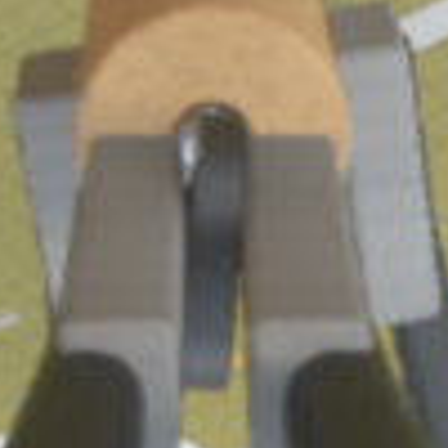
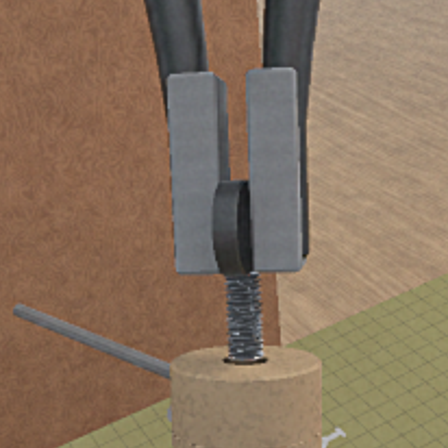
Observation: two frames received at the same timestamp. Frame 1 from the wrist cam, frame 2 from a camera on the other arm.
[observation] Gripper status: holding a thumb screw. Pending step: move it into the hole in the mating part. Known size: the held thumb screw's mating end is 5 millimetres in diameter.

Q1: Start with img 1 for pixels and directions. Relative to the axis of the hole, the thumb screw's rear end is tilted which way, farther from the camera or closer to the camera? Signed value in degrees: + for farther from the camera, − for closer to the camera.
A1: -1
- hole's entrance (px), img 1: (211, 140)
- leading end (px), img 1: (211, 138)
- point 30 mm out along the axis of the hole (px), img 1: (226, 371)
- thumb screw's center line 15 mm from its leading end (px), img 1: (212, 234)
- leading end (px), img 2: (245, 357)
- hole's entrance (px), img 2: (245, 359)
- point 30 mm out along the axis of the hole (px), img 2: (241, 126)
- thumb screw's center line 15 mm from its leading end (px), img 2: (241, 243)
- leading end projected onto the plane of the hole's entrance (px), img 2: (245, 359)
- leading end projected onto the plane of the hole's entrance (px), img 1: (211, 137)
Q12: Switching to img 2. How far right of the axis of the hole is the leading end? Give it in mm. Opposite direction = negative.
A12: 0
